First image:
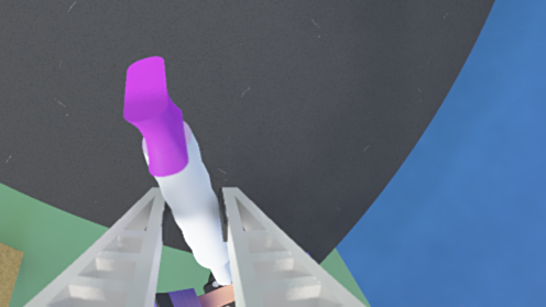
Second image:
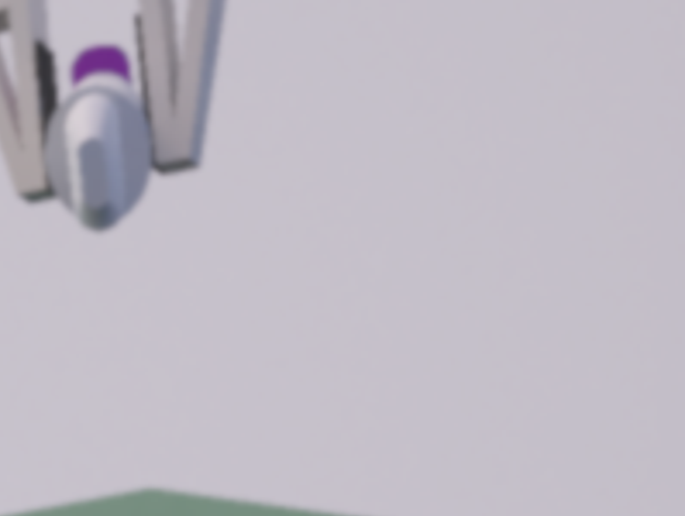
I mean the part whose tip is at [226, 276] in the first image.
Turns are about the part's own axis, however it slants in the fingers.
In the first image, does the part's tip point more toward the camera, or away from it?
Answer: Away

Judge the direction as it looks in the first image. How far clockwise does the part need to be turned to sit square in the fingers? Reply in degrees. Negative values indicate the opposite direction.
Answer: 7

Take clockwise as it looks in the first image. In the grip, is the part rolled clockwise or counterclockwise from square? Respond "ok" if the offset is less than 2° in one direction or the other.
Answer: Counterclockwise
